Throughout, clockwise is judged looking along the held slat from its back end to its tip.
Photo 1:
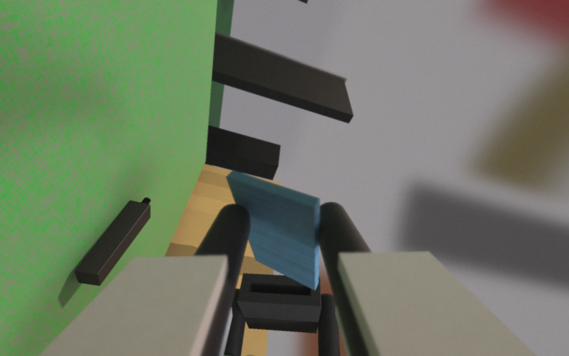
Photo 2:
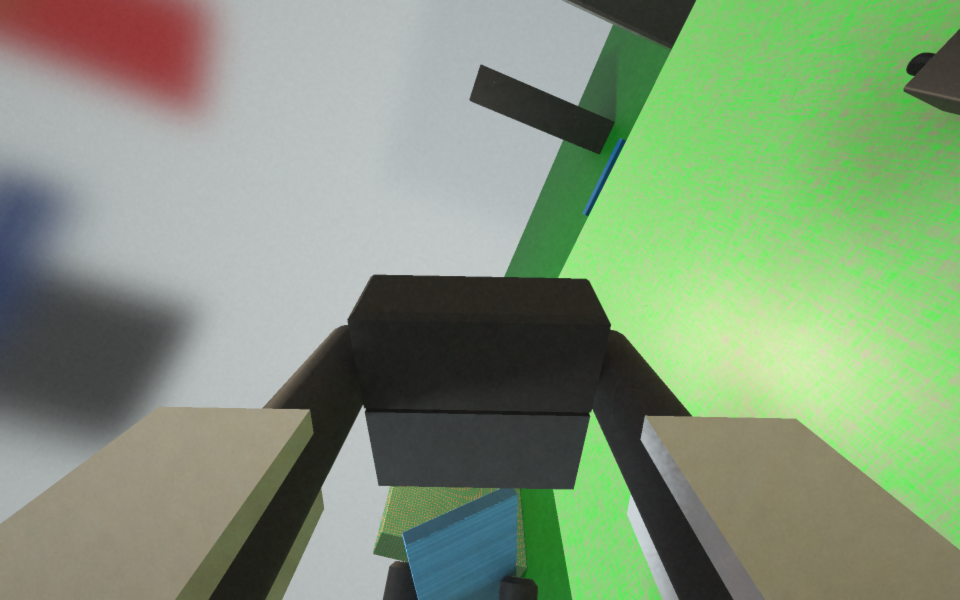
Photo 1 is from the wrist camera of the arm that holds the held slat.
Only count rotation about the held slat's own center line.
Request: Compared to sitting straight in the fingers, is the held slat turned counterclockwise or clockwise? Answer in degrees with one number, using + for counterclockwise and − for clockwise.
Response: -30
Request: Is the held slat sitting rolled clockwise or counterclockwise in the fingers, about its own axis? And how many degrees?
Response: clockwise, 30 deg
